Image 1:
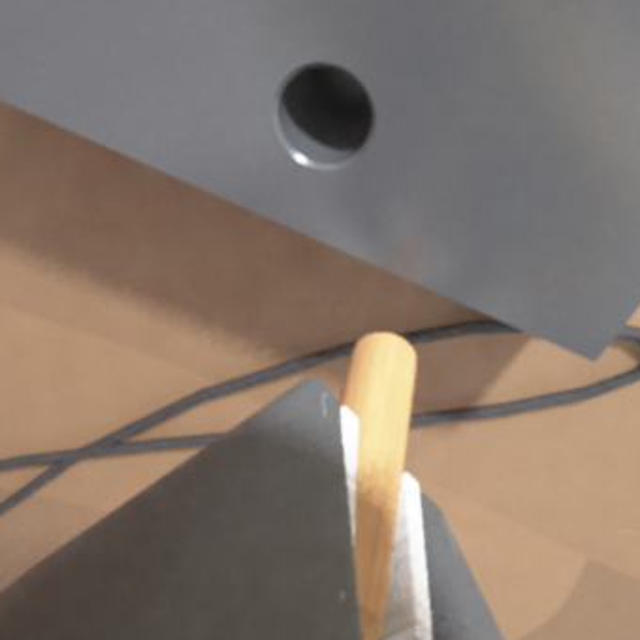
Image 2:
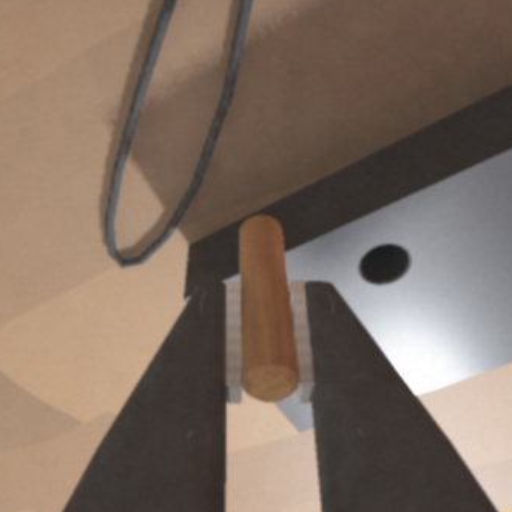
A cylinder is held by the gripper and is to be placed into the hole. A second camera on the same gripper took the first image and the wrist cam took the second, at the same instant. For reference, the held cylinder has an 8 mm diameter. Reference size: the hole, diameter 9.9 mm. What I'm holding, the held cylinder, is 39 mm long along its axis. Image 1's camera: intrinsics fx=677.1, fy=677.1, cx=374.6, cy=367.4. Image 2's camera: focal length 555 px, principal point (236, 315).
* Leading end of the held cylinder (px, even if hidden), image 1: (384, 355)
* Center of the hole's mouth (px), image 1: (323, 118)
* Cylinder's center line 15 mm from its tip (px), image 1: (368, 435)
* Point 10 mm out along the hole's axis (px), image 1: (303, 149)
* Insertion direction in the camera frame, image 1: [0.12, -0.58, 0.81]
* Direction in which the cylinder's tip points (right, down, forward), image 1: [0.12, -0.58, 0.81]
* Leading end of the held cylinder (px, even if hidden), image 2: (260, 229)
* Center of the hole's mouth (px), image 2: (384, 264)
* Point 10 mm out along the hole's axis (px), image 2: (395, 296)
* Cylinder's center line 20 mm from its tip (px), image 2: (265, 300)
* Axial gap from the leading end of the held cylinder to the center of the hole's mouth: 2.9 mm
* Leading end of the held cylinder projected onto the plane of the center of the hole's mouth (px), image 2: (259, 221)
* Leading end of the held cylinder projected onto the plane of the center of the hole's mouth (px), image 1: (387, 342)
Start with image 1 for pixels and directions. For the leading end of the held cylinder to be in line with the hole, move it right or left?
Left
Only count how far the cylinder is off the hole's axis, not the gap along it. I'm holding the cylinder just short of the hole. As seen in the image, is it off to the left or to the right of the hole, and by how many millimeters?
To the right, 14.9 mm
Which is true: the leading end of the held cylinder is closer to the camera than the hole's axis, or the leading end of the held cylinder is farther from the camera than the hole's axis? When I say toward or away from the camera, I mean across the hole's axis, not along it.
Farther
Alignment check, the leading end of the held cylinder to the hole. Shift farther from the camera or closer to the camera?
Closer
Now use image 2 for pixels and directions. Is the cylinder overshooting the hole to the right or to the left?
left
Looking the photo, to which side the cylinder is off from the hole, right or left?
Left
